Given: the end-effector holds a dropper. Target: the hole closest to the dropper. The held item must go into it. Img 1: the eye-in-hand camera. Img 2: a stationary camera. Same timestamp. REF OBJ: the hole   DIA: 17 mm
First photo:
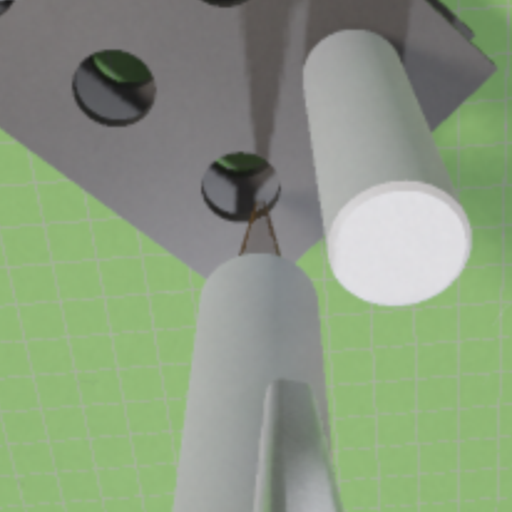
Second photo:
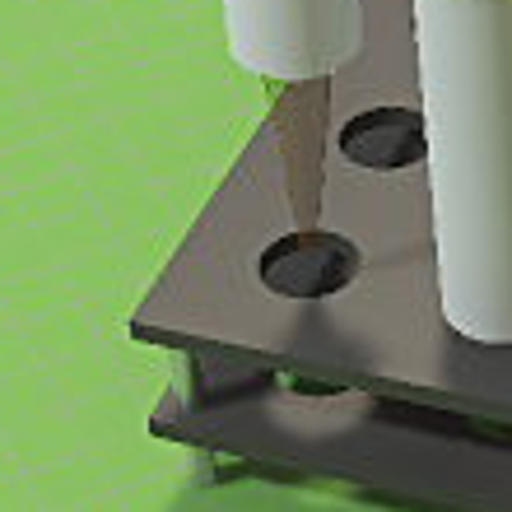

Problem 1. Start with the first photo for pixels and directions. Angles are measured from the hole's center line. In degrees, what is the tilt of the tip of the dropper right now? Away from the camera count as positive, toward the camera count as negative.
+3.3°
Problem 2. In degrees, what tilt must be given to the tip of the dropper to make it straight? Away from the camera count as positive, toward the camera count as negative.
-3.3°
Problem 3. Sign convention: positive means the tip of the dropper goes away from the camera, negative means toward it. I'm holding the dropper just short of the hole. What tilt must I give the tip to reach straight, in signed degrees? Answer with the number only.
-3.3
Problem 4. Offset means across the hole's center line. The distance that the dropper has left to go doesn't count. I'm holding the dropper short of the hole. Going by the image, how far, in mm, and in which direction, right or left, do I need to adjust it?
4.2 mm, left
